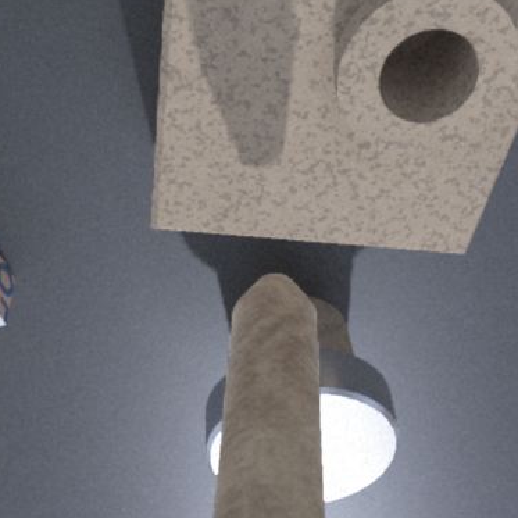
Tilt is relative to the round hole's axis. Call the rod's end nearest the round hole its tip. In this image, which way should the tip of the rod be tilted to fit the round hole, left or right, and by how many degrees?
Left, 3 degrees
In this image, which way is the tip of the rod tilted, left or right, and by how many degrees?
Right, 3 degrees
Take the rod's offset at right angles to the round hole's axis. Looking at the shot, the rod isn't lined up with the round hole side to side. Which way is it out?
Left
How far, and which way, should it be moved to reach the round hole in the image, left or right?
28.8 mm right
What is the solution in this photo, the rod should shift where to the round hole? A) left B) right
B
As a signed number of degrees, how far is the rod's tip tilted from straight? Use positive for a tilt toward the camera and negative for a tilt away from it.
-8°
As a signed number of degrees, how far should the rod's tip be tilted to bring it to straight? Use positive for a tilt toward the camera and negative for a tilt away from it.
+8°
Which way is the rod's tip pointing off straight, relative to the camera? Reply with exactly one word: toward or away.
away
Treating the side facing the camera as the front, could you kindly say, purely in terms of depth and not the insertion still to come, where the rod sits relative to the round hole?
Behind it
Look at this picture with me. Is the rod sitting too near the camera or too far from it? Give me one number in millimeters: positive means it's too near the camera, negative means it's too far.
-26.5 mm
